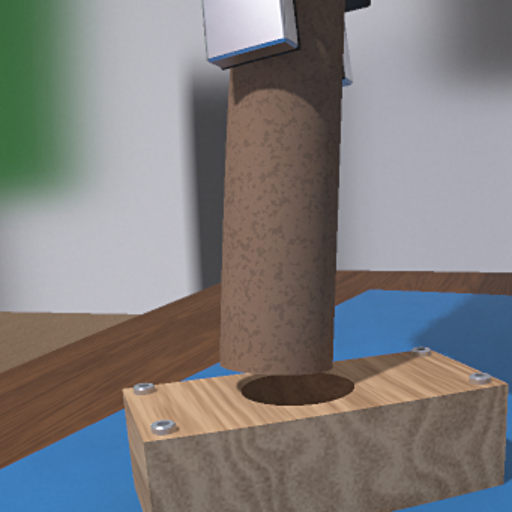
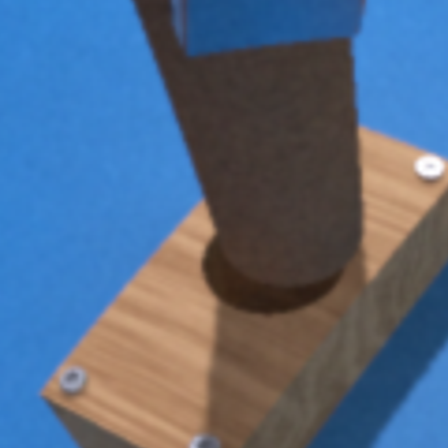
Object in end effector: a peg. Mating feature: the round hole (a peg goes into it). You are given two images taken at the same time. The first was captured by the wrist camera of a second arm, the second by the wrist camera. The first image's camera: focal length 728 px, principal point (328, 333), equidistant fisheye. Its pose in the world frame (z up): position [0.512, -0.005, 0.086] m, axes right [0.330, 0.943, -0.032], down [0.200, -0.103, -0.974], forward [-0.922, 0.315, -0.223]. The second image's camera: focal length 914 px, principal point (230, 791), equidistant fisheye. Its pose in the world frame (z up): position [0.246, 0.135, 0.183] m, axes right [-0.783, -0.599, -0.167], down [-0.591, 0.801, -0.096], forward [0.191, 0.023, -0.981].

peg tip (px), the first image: (276, 365)
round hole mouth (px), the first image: (297, 387)
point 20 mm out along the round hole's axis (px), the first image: (294, 313)
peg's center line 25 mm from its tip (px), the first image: (278, 270)
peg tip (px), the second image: (290, 226)
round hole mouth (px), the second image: (273, 257)
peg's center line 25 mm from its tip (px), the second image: (276, 154)
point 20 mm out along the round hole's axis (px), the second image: (260, 195)
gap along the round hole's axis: 6.3 mm
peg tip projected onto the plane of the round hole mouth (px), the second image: (294, 245)
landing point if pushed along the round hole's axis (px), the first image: (277, 388)

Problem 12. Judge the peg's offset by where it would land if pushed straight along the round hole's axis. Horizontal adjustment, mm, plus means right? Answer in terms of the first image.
5.4 mm

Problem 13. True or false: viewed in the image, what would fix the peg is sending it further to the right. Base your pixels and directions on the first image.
True

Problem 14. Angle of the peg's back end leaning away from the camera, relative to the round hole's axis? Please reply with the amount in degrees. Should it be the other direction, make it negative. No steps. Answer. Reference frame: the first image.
6.4

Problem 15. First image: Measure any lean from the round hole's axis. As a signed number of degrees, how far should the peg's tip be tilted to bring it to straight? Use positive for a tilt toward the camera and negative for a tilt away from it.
-6.4°

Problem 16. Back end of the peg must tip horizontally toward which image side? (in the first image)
Left
